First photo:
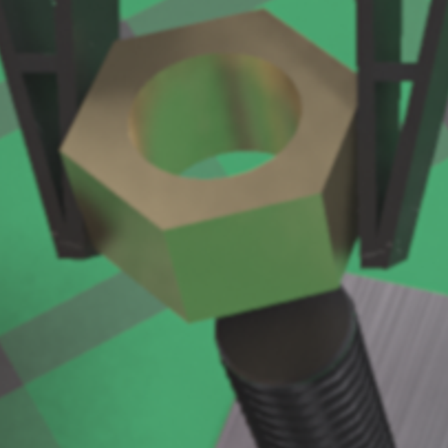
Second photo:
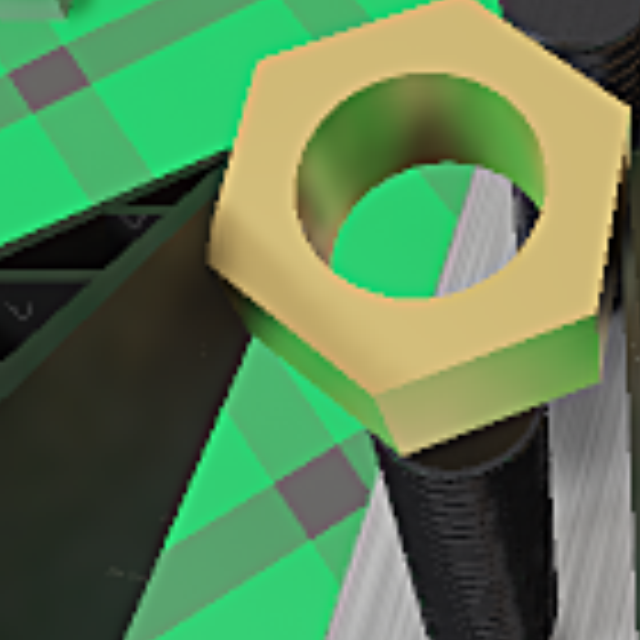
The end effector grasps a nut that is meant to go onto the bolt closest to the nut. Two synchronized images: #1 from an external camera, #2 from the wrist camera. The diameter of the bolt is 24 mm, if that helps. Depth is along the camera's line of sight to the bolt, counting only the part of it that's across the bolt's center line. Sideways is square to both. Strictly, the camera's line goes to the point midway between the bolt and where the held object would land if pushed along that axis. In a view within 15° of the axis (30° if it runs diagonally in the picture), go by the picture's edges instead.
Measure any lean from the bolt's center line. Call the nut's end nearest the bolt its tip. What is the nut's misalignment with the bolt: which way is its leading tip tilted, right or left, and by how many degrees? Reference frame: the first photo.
Left, 5 degrees
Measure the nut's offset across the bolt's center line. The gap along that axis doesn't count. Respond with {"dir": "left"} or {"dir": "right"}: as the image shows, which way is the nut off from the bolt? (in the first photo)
{"dir": "left"}
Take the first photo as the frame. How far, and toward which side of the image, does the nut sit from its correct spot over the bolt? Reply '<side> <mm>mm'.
left 1.0mm
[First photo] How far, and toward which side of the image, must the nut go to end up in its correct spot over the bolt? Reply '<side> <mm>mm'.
right 1.0mm
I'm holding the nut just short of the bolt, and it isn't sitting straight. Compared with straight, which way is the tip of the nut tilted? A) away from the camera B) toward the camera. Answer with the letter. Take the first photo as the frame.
B
